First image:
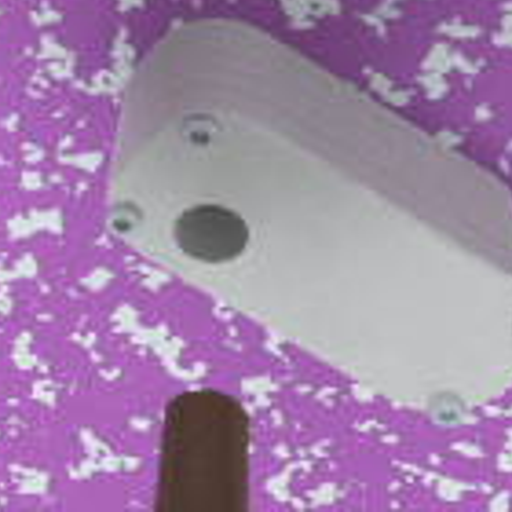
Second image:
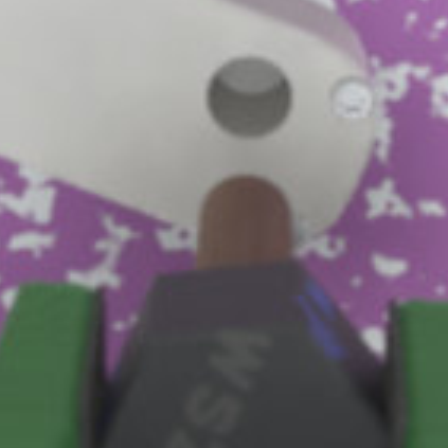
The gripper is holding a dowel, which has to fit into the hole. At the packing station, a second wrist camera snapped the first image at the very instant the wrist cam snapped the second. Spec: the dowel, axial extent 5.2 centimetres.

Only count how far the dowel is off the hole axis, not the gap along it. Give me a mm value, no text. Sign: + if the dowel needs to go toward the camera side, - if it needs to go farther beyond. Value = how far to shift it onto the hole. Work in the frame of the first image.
-4
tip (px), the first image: [206, 420]
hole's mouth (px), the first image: [210, 234]
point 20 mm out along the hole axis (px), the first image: [203, 364]
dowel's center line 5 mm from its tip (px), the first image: [203, 464]
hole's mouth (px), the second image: [249, 97]
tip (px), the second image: [245, 218]
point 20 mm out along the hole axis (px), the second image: [247, 149]
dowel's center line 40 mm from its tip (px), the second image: [242, 386]
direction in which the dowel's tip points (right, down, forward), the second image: [0.07, -0.30, 0.95]
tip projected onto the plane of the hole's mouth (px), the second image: [249, 130]
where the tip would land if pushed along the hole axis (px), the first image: [217, 211]
